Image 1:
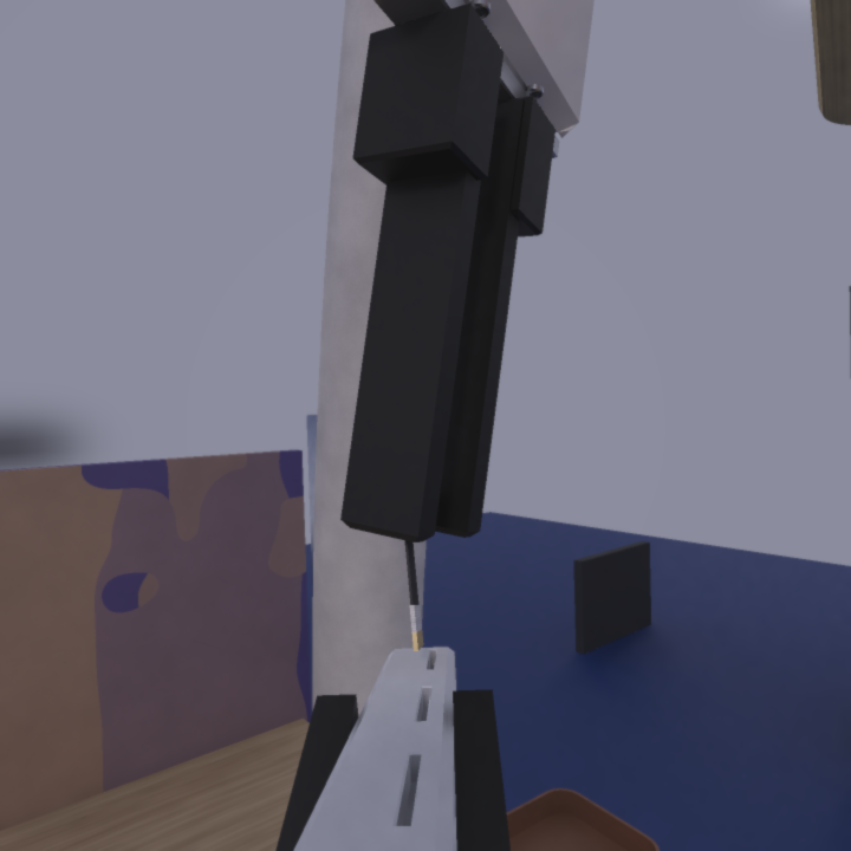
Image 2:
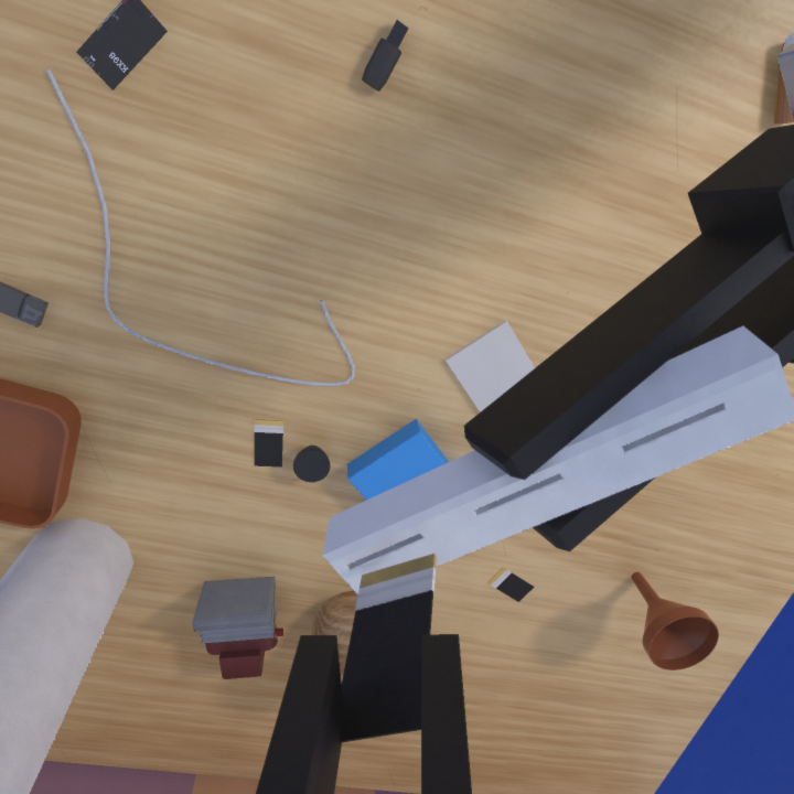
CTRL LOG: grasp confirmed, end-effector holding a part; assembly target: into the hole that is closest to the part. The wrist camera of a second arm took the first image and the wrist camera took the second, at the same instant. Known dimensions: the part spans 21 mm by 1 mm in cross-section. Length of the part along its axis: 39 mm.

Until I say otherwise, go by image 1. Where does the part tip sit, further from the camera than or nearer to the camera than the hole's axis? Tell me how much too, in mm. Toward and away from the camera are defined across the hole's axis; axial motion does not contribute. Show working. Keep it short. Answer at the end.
Image 1: tip at (419, 648), hole at (431, 658)
Image 2: tip at (398, 565), hole at (384, 552)
Let g be the gap along the axis, d the offset away from image 1's camera, and s the offset to the right in image 1
s ≈ -2.9 mm
In image 1 it looks 2.5 mm out along the axis: 0.98 g + 0.21 d = 2.5
In image 2 it looks 3.7 mm across the axis (right is positive): -0.78 d - 0.62 s = 3.7
Solving: g = 3.1 mm, d = -2.4 mm
Final answer: Nearer, 2.4 mm

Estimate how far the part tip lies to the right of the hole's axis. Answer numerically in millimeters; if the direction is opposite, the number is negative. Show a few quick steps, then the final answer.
Tip at (419, 648), hole at (431, 658)
Gap along the axis ≈ 3.1 mm
Pushed straight in, it lands at (419, 661)
Its miss has a component of 12.2 px to the left
Scale that way ≈ 4.13 px/mm
Offset = 12.2 / 4.13 = 3.0 mm
Final answer: -3.0

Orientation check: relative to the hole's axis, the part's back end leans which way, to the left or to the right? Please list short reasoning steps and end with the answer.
Tip at (419, 648)
20 mm back along its center line: (411, 563)
If it were straight, that would be at (415, 563)
The difference has a component of 4.3 px to the left
At about 4.03 px/mm, that's 4.3 / 4.03 = 1.1 mm
Its back end leans asin(1.1 / 20) = 3° that way, so its tip points to the right
Final answer: Left

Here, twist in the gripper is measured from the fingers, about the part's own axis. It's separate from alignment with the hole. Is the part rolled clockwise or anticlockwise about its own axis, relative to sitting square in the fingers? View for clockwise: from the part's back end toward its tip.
Anticlockwise

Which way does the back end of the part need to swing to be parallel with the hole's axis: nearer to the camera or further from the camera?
Nearer

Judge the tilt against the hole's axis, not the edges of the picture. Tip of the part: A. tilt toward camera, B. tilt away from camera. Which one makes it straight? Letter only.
B
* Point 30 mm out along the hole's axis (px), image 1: (426, 534)
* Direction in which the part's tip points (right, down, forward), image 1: [0.10, 0.95, -0.28]
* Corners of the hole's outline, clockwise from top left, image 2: (345, 566), (420, 534), (423, 538), (349, 570)
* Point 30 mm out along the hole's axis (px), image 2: (376, 661)
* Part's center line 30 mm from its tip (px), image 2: (381, 688)
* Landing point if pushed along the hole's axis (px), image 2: (398, 556)

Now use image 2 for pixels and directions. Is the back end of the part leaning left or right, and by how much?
Left, 4°

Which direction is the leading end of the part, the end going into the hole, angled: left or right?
right

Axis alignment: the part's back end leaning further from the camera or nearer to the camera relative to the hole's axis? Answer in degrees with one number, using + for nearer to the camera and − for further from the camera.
-7

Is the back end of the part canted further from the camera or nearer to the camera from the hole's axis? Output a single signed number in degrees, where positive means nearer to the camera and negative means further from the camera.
-7

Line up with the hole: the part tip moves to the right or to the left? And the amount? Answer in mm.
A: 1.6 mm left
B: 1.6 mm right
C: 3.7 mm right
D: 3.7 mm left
D

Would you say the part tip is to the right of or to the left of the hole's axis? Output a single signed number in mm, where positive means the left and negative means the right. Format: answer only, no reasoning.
-3.7
